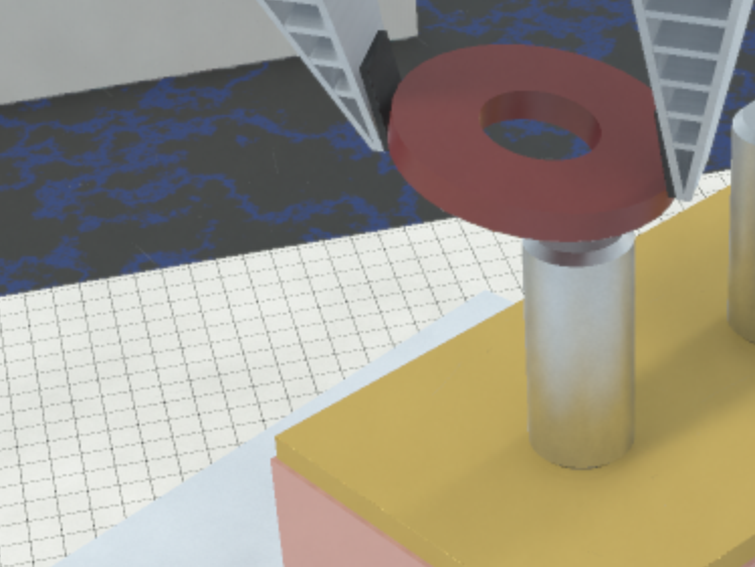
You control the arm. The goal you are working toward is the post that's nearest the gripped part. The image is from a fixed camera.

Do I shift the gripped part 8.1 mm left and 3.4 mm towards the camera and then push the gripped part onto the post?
No. That move goes the wrong way. Tilt the gripped part's rear end 11 degrees left and 4 degrees away from the camera, pivoting on its lower end. Shift the gripped part 8.1 mm right and 3.4 mm towards the camera. Then guide it straight on.
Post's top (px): (577, 227)
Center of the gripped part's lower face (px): (534, 153)
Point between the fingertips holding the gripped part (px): (535, 154)
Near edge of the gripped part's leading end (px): (533, 240)
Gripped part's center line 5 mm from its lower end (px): (538, 132)
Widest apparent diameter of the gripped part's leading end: 296 px
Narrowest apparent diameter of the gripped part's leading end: 163 px
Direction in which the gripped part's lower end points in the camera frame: [-0.11, 0.75, 0.65]
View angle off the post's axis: 58 degrees
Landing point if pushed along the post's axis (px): (536, 220)
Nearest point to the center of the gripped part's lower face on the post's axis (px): (576, 161)
